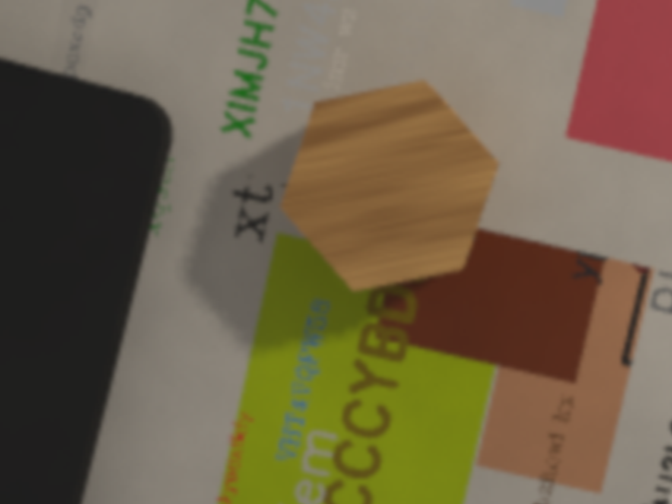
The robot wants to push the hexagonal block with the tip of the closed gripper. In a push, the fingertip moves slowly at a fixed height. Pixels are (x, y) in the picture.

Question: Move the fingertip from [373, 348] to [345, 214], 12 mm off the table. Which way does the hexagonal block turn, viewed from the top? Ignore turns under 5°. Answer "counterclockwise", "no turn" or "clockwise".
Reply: clockwise
